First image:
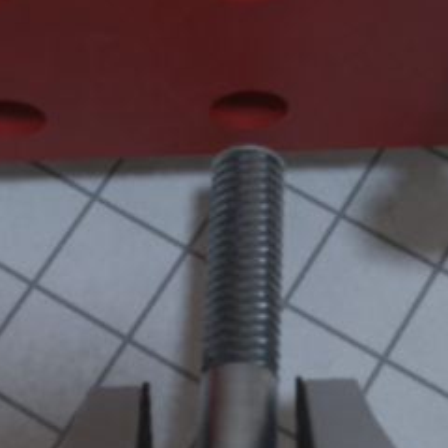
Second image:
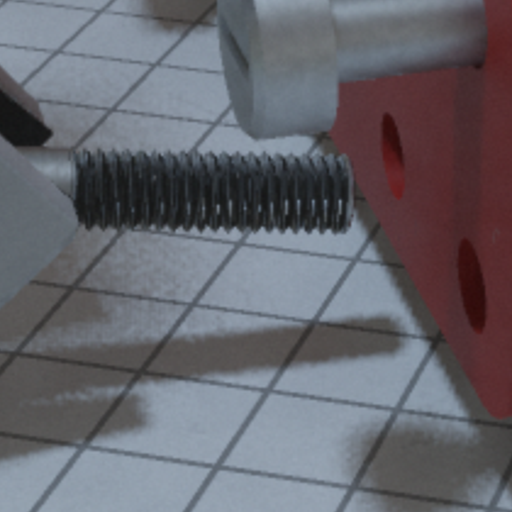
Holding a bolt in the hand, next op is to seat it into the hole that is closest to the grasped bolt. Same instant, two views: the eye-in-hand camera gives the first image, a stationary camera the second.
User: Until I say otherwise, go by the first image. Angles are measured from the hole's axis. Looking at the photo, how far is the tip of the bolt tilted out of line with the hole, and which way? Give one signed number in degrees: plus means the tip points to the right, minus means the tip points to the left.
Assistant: 4°
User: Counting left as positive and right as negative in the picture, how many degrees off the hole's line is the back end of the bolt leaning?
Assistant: 4°
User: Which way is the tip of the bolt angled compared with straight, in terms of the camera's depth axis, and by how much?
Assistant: Away from the camera, 9°
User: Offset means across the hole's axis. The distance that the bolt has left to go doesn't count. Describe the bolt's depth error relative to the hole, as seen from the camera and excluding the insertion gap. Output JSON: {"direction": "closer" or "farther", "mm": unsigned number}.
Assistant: {"direction": "farther", "mm": 4}
